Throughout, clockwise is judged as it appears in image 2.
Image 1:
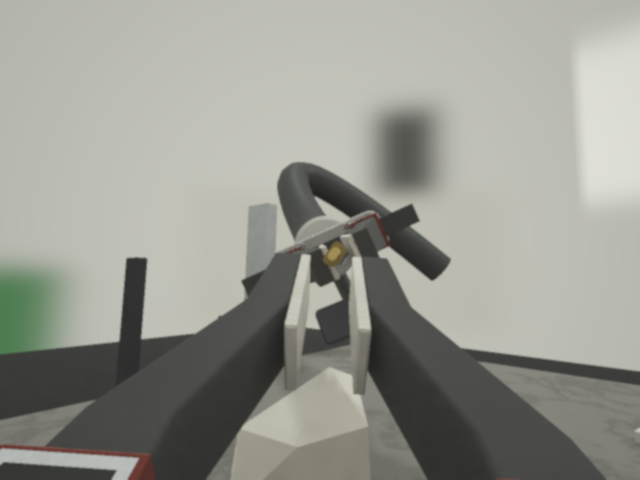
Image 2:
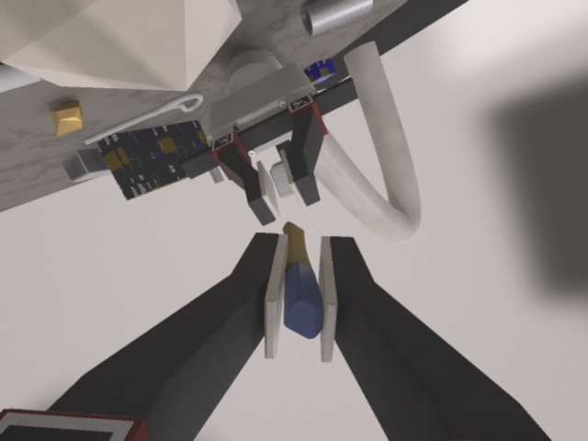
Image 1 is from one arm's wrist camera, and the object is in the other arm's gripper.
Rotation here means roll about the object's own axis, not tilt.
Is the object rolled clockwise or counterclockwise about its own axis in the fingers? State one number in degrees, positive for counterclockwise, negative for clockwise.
-31
